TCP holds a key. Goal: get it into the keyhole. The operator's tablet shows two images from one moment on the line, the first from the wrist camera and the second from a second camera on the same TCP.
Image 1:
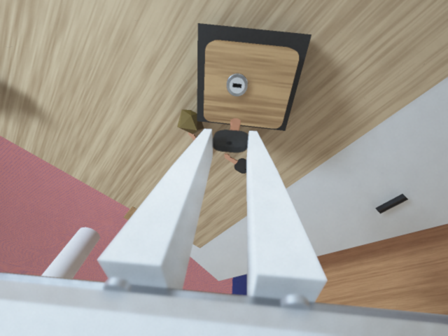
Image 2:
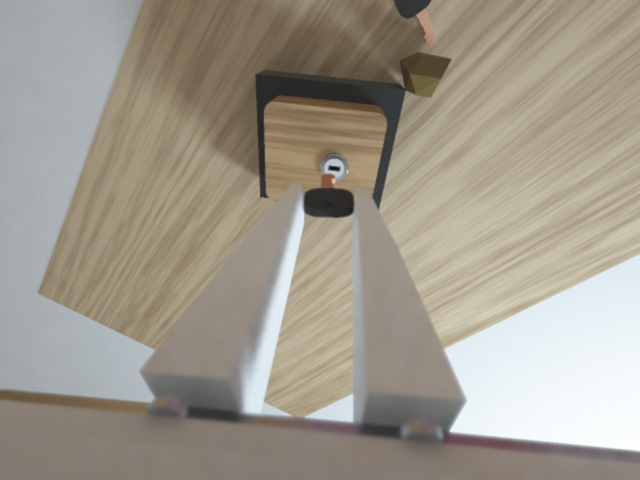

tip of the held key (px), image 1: (235, 119)
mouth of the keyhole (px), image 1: (237, 85)
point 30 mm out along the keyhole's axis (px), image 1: (235, 95)
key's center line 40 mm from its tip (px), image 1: (228, 148)
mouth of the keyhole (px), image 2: (334, 168)
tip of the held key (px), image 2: (328, 175)
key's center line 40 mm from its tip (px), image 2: (328, 212)
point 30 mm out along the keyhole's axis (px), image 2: (331, 187)
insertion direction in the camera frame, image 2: [0.09, -0.57, 0.82]
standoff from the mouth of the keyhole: 45 mm
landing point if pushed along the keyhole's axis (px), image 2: (333, 148)
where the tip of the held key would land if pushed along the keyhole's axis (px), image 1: (237, 101)
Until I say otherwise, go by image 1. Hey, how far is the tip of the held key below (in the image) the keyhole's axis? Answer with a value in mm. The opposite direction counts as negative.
13
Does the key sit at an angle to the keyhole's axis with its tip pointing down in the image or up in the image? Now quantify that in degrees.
up, 2.0°
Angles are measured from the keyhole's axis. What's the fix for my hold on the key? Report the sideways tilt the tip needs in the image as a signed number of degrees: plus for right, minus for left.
-3.6°
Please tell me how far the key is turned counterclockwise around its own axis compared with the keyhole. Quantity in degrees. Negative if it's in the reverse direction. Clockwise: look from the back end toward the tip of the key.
4.2
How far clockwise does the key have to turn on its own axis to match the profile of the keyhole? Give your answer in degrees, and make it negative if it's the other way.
4.2
